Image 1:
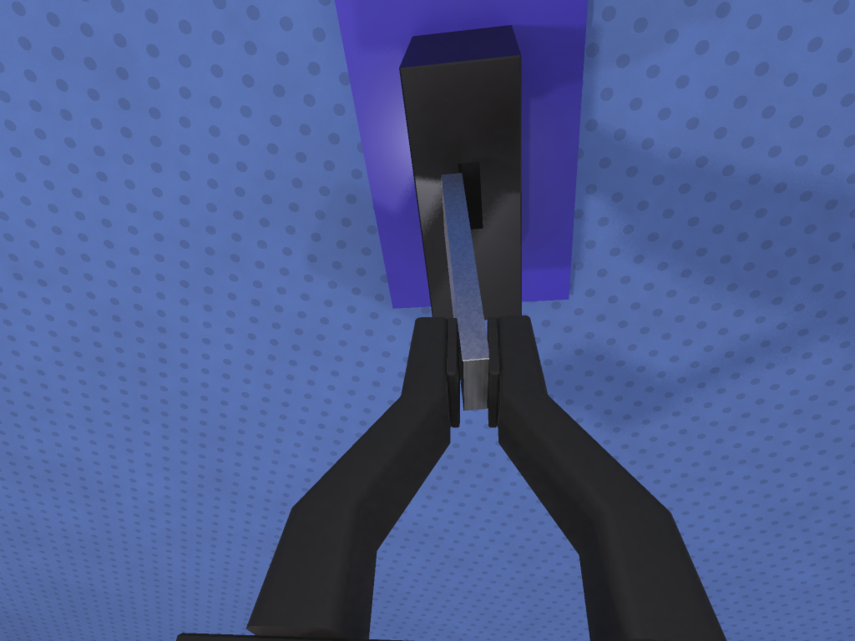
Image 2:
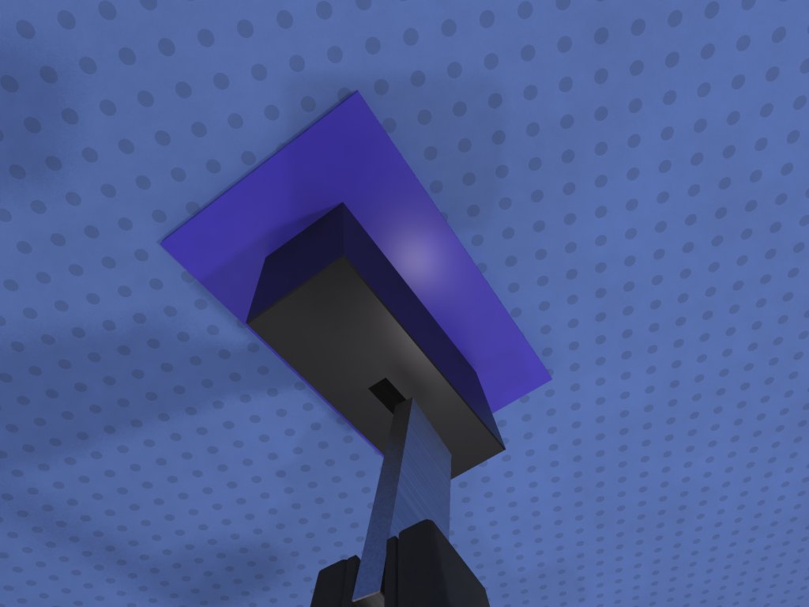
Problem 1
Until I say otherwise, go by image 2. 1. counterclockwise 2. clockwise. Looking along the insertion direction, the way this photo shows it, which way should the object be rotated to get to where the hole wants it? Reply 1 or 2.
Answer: 1
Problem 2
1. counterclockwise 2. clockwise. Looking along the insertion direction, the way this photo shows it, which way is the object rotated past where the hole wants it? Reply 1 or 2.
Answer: 2
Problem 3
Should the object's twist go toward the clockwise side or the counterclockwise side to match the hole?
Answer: counterclockwise
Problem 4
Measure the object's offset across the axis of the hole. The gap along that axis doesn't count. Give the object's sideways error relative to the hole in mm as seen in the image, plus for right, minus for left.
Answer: +6.7 mm
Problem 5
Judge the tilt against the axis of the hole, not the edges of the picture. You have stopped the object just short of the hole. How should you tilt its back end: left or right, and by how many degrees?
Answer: Right, 11°
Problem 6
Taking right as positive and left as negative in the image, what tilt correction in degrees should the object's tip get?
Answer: -11°
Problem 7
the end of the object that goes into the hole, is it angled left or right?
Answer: right
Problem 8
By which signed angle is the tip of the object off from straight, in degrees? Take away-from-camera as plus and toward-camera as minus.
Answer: +11°
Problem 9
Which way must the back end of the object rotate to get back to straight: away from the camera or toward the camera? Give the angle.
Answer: Away from the camera, 11°
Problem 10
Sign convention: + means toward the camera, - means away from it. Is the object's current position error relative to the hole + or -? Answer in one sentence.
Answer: The error is -.
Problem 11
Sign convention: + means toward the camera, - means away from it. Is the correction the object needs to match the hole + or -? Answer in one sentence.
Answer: The correction is +.
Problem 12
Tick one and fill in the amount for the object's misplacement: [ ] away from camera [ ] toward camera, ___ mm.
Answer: Away from camera, 1.0 mm
